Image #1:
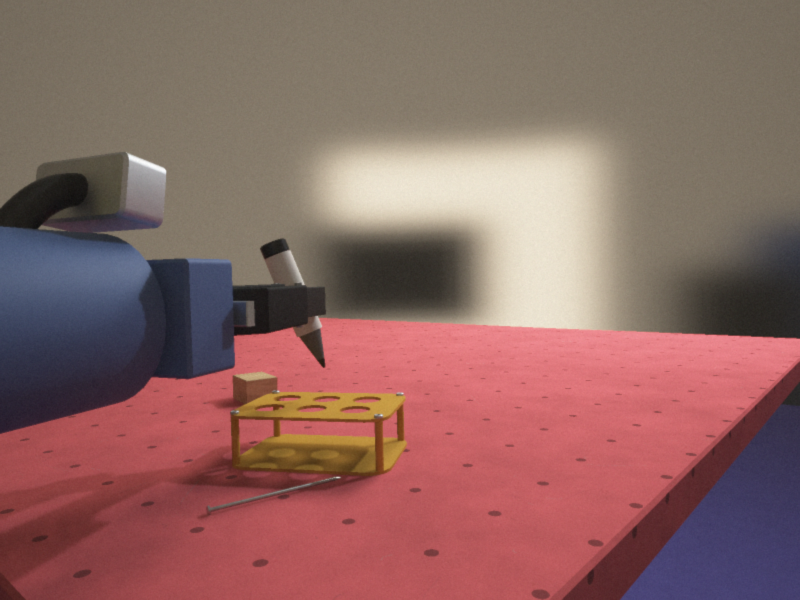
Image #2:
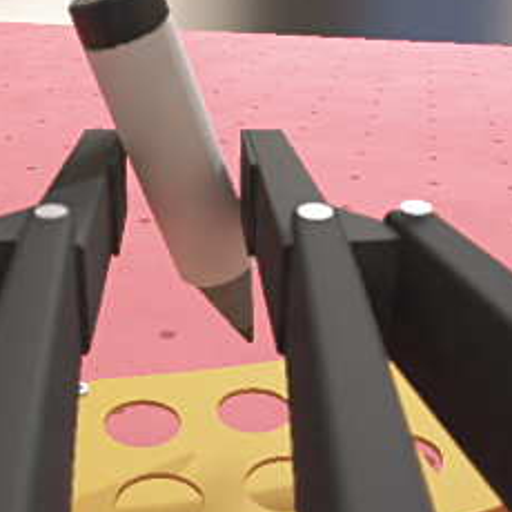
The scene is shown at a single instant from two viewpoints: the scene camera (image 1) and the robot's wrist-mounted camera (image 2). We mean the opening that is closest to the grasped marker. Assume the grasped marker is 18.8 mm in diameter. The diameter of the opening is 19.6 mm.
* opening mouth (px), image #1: [326, 398]
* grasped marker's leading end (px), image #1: [324, 367]
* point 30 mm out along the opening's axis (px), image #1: [325, 355]
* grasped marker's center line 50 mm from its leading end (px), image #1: [296, 301]
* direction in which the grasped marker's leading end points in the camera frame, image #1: [0.38, 0.92, 0.04]
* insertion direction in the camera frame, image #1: [0.03, 1.00, 0.03]
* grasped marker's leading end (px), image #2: [250, 340]
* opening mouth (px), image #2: [254, 409]
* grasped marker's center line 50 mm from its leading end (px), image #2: [184, 177]
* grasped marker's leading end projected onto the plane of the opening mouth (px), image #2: [247, 406]
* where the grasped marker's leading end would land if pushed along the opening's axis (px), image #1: [325, 398]

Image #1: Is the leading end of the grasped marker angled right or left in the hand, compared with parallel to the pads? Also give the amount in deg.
right, 19°

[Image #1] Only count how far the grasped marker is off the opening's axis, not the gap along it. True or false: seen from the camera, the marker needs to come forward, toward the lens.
True

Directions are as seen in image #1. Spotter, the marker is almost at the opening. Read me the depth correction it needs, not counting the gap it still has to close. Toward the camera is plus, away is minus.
+2.3 mm
